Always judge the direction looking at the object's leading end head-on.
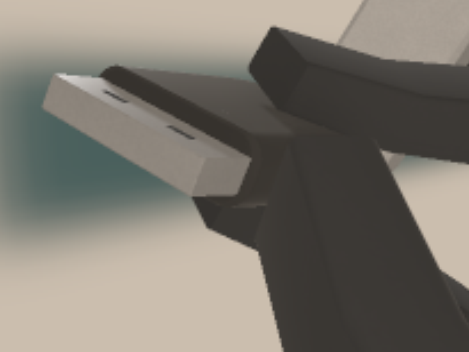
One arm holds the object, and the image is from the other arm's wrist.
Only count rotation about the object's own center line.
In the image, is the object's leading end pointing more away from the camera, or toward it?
toward
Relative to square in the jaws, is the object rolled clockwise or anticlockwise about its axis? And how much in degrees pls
anticlockwise, 10 degrees
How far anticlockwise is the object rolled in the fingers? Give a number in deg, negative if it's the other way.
10
